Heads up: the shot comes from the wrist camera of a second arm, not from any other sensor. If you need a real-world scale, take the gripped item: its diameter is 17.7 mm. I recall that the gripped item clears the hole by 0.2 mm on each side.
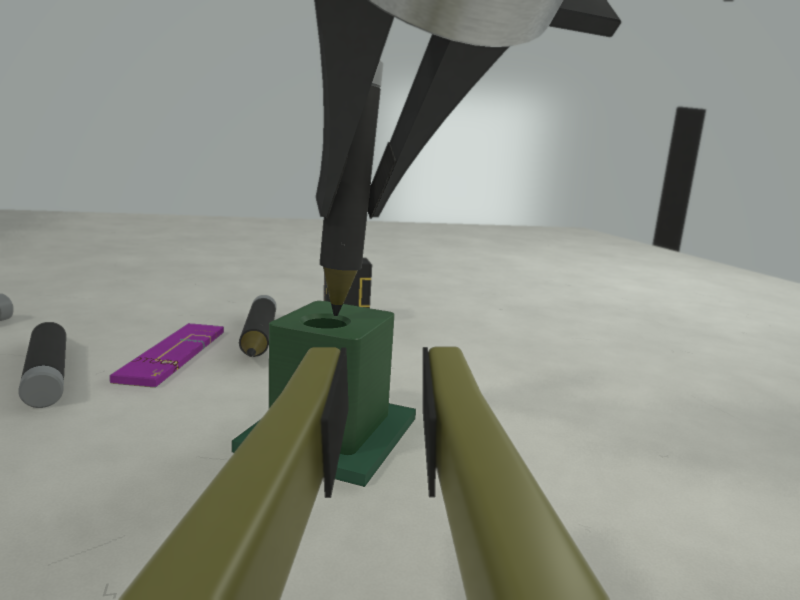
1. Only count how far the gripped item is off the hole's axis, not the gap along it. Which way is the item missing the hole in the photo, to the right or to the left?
It's missing it to the right.
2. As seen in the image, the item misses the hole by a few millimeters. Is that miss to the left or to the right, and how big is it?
To the right, 4.3 mm
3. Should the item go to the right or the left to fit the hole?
It should go to the left.
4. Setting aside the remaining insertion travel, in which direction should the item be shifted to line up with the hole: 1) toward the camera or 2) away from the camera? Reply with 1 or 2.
1
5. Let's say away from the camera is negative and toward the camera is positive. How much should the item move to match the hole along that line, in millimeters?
+3.5 mm
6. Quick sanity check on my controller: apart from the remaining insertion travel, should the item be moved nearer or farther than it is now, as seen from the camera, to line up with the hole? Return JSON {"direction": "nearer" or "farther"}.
{"direction": "nearer"}
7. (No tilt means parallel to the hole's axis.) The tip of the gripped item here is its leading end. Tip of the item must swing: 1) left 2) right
2
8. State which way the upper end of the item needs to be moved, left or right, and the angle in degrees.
Left, 3.3 degrees
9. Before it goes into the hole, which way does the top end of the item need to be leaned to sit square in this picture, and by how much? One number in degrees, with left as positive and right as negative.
3.3°
